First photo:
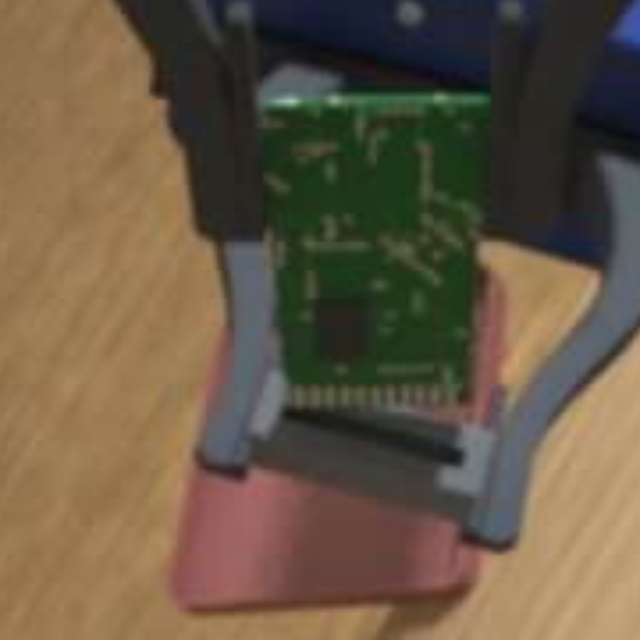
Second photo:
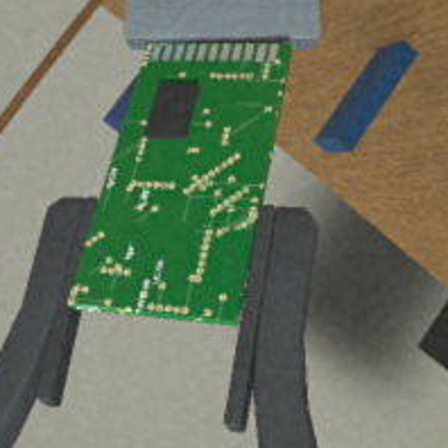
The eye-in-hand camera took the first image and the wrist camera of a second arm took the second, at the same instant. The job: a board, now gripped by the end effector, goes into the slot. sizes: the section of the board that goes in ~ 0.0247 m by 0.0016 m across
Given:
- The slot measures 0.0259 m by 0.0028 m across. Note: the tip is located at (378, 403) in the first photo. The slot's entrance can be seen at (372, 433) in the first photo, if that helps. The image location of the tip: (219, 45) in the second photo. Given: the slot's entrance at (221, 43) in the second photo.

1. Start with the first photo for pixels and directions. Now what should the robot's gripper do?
Swing the board's rear end 4° right and 29° down in the image, pivoting on its tip. Turn it 15° clockwise, as seen from its rear end. Move the board 1 mm left and 4 mm down in the image. Then slide it straight in.
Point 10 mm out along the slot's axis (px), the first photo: (376, 416)
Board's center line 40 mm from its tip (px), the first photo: (373, 161)
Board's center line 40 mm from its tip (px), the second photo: (163, 259)
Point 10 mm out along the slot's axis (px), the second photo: (221, 101)
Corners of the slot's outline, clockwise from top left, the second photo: (145, 42), (297, 42), (296, 46), (146, 46)
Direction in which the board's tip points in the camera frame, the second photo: [0.19, -0.88, 0.44]
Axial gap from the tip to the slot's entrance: 1 mm
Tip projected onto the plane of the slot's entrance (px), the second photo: (219, 38)
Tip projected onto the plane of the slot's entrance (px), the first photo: (377, 405)
